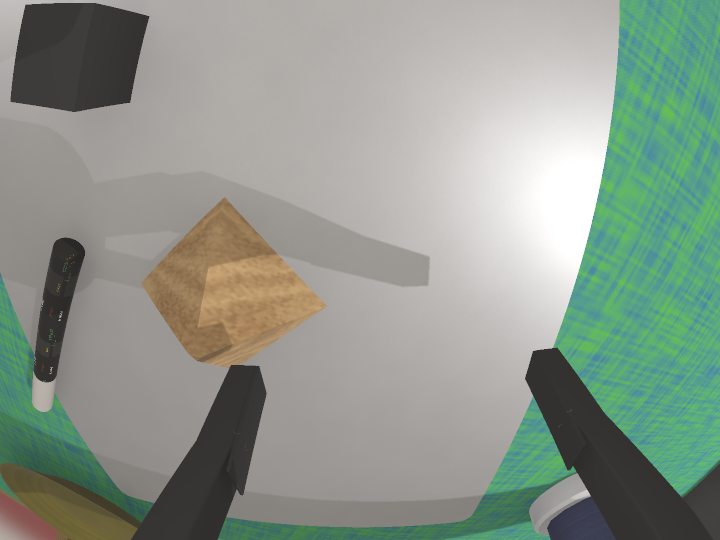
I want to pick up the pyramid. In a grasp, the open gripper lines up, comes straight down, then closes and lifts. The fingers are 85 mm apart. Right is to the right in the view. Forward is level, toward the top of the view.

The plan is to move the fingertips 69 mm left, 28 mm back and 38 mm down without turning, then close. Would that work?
No
